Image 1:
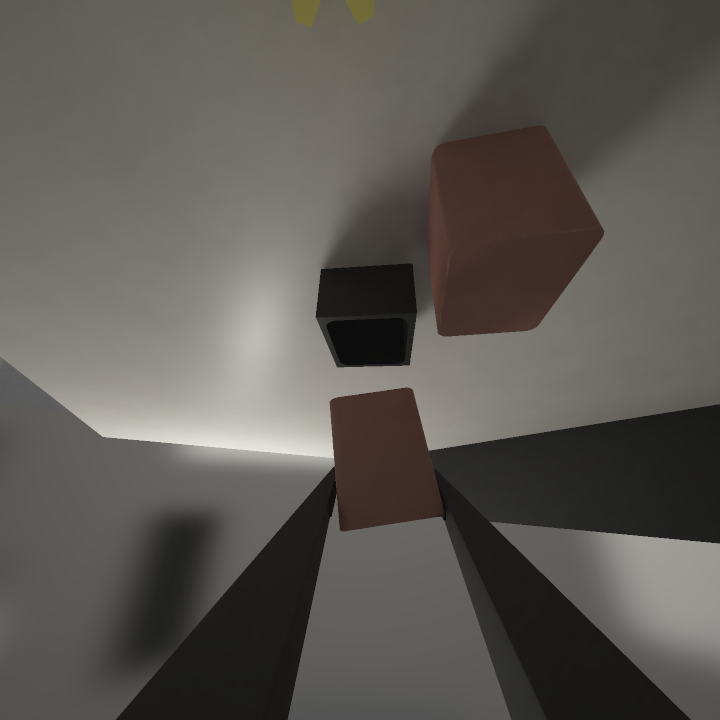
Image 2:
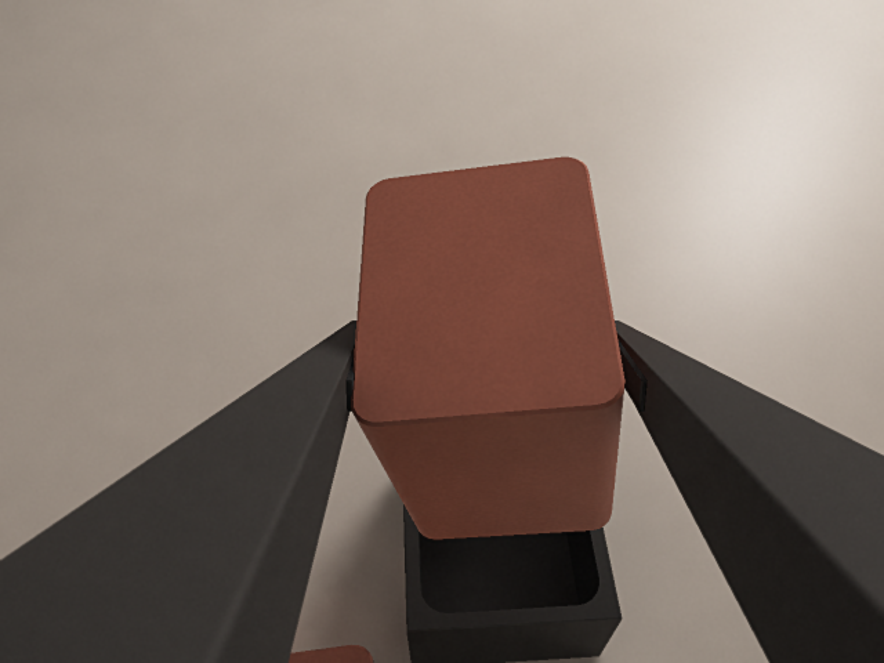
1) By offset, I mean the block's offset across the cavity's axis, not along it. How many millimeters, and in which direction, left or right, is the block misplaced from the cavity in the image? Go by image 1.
1.3 mm, right
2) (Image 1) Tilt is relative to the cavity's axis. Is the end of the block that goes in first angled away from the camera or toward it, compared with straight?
away
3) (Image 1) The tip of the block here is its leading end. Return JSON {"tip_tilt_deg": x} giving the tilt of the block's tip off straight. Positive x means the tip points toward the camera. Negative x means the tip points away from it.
{"tip_tilt_deg": -5}
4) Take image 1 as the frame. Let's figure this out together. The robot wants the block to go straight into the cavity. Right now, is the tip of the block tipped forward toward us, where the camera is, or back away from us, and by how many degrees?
Back away from us, 5 degrees.
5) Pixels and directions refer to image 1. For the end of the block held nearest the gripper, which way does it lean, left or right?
right
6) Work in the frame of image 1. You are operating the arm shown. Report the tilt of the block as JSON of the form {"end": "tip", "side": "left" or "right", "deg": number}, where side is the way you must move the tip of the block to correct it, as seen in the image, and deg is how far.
{"end": "tip", "side": "right", "deg": 9}
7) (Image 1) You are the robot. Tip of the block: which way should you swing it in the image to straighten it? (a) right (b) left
a
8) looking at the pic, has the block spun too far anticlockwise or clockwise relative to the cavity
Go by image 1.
clockwise
